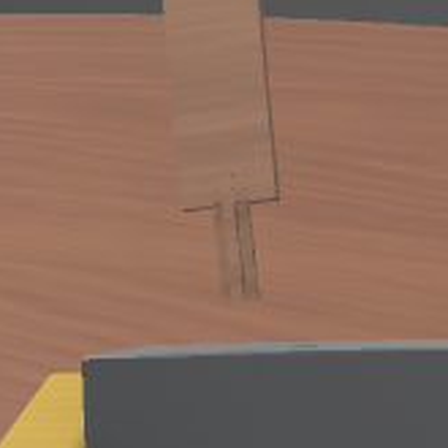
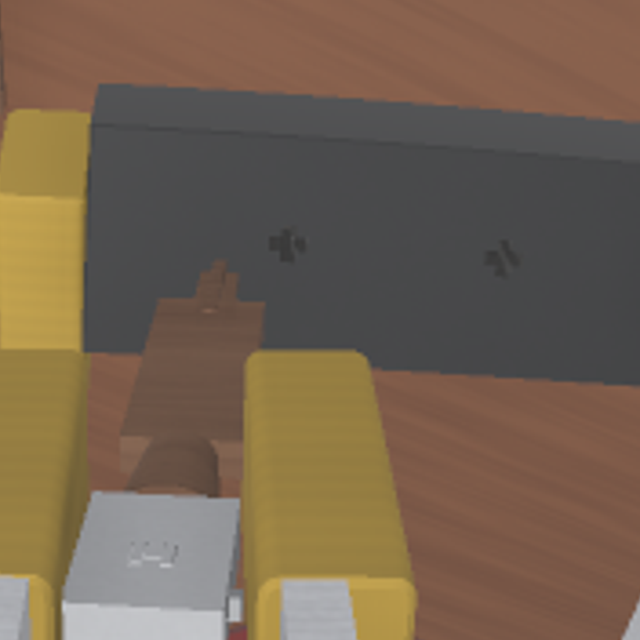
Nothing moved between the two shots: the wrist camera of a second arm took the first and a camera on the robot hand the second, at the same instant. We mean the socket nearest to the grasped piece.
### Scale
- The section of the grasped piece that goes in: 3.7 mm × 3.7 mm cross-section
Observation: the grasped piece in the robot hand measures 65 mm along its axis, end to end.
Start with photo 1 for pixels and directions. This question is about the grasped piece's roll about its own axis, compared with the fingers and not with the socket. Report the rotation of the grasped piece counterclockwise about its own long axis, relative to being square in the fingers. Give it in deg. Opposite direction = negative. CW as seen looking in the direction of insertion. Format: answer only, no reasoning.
0

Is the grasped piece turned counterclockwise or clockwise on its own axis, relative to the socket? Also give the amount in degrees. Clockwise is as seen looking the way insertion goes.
counterclockwise, 3°

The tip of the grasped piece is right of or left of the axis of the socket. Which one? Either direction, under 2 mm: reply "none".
left

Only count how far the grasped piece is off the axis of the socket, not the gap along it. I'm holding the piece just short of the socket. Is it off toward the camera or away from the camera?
It's off toward the camera.

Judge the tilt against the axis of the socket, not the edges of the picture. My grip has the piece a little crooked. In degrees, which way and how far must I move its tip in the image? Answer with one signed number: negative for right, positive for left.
5°

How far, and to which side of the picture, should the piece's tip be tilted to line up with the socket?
5° to the left
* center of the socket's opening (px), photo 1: x=311, y=345
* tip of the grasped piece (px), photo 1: x=241, y=301
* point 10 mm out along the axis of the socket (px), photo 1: x=309, y=248
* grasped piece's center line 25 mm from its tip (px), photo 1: x=217, y=62
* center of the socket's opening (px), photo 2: x=289, y=244
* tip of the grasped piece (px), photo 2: x=220, y=277
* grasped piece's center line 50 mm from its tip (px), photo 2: x=166, y=526
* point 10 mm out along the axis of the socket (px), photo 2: x=293, y=279
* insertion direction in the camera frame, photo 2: [0.03, -0.46, 0.89]
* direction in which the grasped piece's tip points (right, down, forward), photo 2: [0.12, -0.46, 0.88]
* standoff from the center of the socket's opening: 4.7 mm
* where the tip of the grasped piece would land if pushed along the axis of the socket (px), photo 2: x=219, y=260
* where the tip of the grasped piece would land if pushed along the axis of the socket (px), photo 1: x=242, y=347
